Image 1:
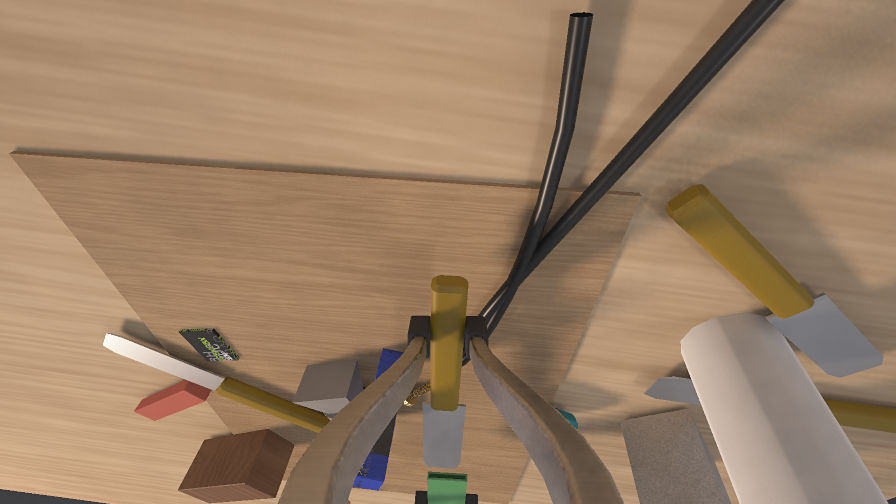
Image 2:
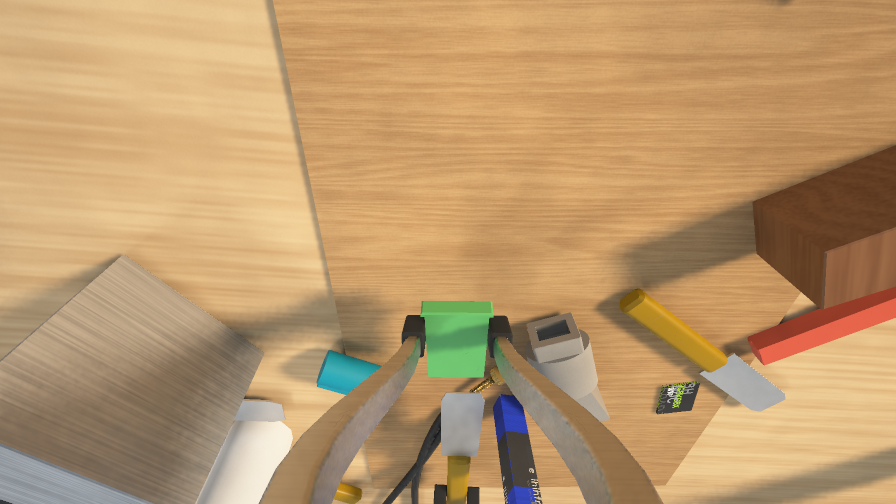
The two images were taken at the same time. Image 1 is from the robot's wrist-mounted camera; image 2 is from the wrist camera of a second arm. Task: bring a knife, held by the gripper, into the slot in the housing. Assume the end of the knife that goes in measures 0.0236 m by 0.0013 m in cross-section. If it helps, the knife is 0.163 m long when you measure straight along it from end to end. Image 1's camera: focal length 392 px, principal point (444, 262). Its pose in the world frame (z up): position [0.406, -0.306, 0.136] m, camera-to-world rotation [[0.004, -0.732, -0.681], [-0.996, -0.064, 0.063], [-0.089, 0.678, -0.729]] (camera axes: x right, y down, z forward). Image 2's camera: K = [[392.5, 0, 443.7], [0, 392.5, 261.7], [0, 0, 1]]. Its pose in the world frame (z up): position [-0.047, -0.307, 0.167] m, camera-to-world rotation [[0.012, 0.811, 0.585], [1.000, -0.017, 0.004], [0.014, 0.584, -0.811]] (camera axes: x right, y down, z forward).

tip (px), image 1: (441, 467)
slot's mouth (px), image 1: (447, 476)
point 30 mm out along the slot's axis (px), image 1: (448, 455)
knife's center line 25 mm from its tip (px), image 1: (442, 448)
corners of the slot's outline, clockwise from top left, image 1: (429, 473), (465, 475), (465, 479), (429, 477)
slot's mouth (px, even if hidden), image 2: (455, 373)
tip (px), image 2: (463, 392)
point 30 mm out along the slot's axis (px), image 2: (455, 404)
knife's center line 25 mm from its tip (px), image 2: (461, 416)
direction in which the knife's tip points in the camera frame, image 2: [0.00, -0.76, -0.65]
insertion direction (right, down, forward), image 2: [-0.01, -0.77, -0.64]
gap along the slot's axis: 15.9 mm
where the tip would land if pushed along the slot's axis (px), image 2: (463, 375)
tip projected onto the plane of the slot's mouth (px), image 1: (441, 477)

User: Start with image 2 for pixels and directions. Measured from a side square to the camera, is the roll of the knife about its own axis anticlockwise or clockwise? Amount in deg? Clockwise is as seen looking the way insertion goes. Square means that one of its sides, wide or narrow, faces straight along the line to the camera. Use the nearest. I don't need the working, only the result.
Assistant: clockwise, 4°

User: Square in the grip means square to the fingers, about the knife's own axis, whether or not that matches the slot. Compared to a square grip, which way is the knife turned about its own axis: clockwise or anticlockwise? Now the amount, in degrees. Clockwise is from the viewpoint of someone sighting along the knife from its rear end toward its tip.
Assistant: clockwise, 3°

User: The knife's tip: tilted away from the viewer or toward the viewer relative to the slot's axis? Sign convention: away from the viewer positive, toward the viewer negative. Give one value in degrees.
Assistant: 0

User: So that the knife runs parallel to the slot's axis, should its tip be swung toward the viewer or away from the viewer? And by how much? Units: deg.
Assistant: 0°

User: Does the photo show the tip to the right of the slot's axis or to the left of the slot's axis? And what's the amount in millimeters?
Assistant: right, 4.0 mm

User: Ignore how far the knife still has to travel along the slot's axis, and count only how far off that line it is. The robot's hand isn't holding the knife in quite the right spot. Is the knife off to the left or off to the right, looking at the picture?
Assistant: It's off to the right.
